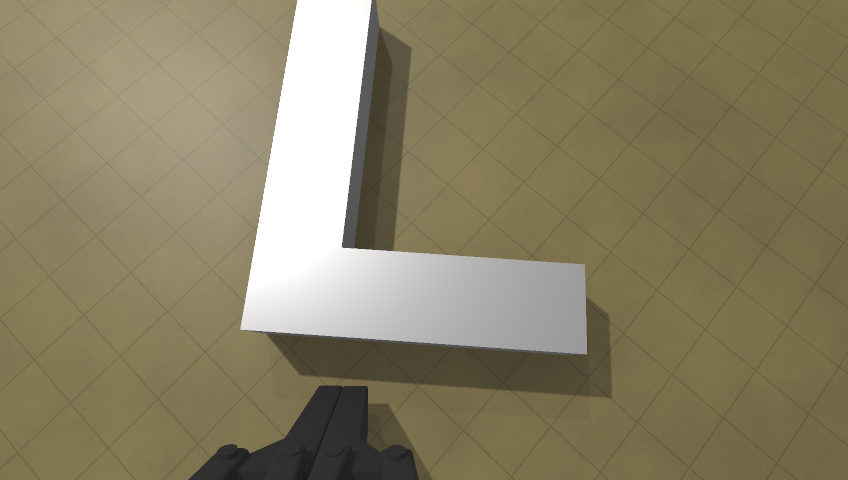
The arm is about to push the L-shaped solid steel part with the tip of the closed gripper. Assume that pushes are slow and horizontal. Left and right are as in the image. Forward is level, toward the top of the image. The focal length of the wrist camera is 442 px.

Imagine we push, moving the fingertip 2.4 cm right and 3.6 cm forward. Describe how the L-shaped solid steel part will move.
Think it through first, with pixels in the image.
The push goes from [343, 408] to [415, 302].
In the image, it goes mostly up.
The center of mass is at [369, 204]. Projected to the push's height, it's at [370, 208].
The push's line passes right of the center of mass.
Pushing up, right of the center of mass, turns it counterclockwise.
Answer: It slides, and turns counterclockwise by about 10° (seen from above).
